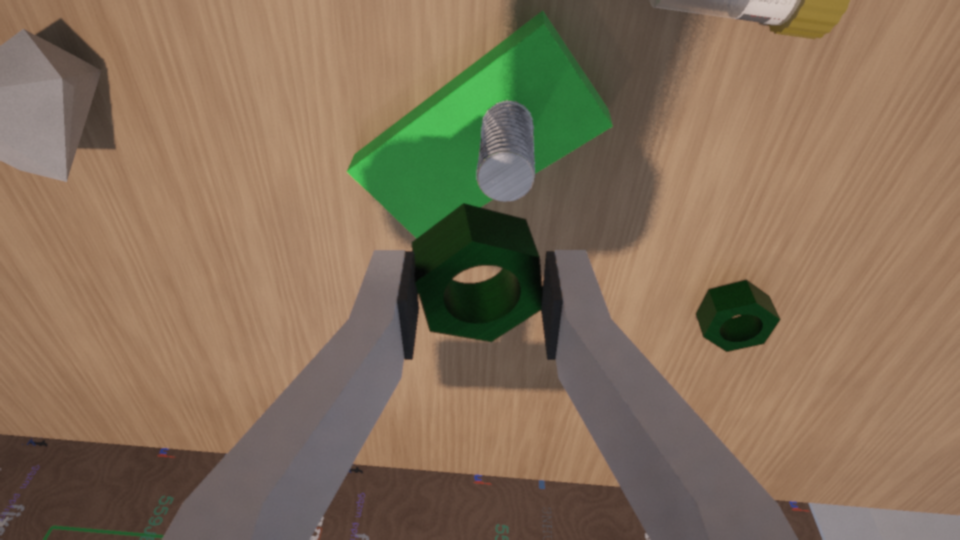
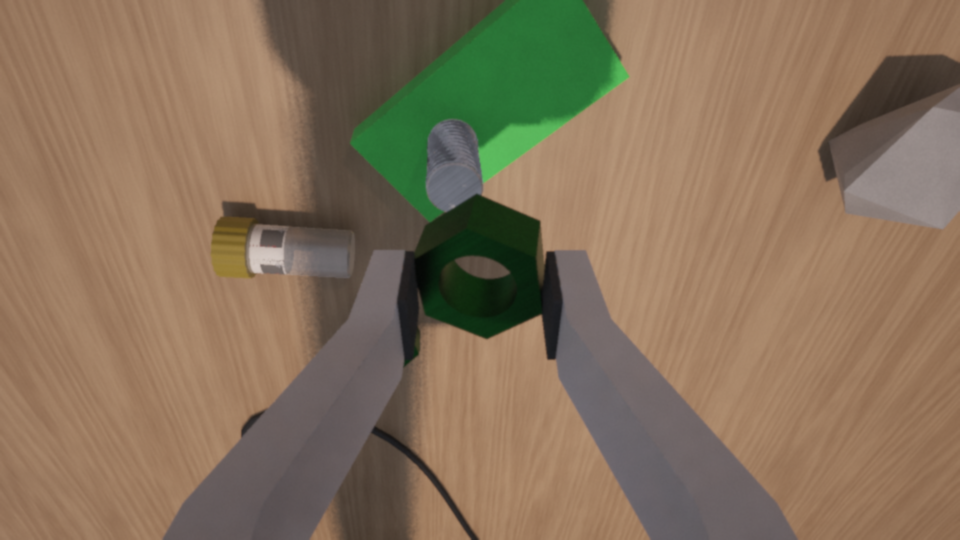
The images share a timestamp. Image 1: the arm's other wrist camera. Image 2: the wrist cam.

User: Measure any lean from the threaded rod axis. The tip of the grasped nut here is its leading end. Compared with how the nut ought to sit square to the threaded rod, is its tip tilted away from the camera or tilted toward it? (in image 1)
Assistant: Away from the camera
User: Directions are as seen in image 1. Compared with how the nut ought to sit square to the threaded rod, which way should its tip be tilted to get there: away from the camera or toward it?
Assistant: Toward it
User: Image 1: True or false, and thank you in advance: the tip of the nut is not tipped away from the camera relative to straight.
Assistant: False
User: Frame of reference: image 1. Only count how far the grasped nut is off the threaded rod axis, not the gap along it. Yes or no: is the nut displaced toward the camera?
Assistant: No
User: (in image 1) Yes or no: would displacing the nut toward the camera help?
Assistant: Yes
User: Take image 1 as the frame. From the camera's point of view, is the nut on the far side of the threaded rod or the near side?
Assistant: The far side
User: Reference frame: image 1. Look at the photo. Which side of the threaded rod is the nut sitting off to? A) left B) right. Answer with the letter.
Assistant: A
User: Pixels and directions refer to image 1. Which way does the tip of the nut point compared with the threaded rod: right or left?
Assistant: Left
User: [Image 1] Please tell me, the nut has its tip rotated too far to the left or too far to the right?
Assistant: Too far to the left.
